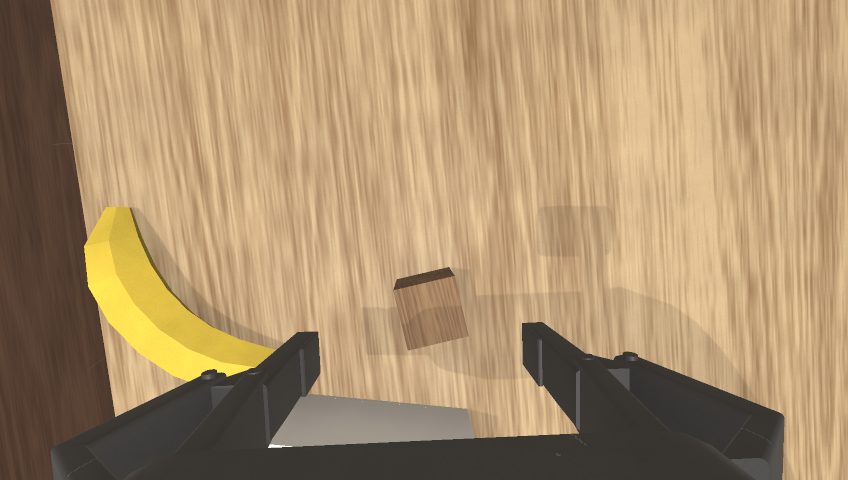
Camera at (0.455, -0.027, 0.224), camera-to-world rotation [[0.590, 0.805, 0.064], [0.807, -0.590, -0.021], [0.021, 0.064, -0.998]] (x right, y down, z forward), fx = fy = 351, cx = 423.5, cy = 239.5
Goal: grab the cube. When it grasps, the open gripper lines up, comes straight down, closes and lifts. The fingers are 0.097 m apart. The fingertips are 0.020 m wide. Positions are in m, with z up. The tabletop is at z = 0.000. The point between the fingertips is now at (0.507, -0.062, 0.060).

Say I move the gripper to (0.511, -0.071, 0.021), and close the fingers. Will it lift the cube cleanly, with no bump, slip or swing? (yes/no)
yes

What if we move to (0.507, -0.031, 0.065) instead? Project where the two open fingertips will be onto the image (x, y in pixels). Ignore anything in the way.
(371, 316) and (581, 307)

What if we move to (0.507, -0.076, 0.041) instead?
(308, 353) and (490, 346)

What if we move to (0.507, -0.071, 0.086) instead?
(284, 389) and (523, 379)
